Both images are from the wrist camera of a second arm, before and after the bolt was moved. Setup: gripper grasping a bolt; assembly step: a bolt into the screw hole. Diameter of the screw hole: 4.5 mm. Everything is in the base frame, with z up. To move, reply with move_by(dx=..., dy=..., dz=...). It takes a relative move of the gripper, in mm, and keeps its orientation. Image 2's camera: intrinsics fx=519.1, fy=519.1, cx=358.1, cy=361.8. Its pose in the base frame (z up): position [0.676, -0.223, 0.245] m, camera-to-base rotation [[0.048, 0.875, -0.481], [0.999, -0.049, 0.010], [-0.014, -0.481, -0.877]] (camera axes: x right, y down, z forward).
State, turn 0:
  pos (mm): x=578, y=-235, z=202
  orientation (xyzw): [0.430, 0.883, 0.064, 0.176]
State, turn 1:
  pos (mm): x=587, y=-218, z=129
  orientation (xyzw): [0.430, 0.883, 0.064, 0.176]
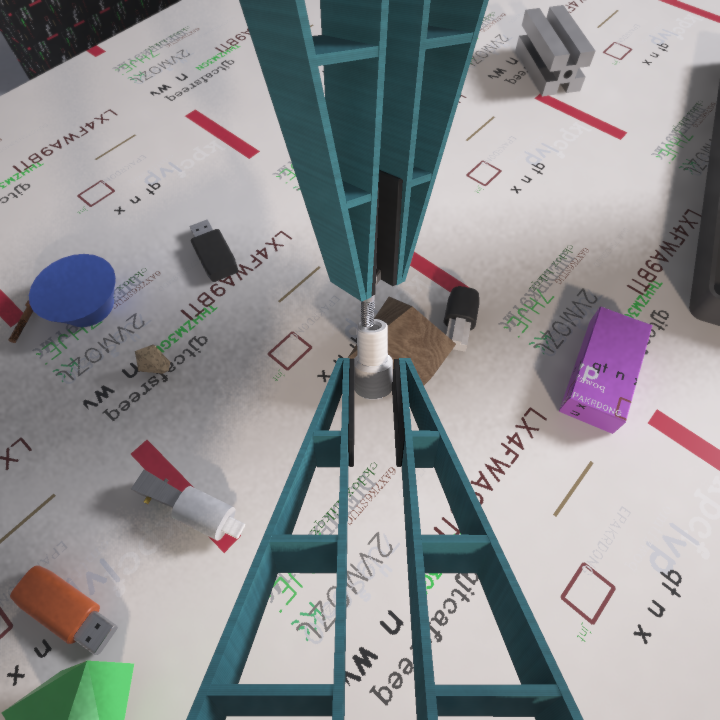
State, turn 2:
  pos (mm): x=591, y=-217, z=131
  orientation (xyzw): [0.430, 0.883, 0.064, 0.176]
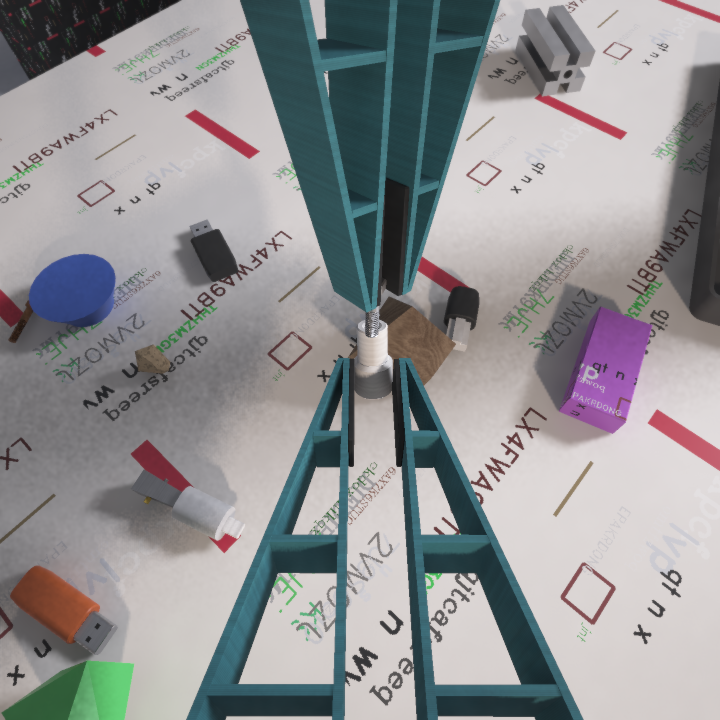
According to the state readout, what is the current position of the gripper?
x=591, y=-217, z=131

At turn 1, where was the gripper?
x=587, y=-218, z=129
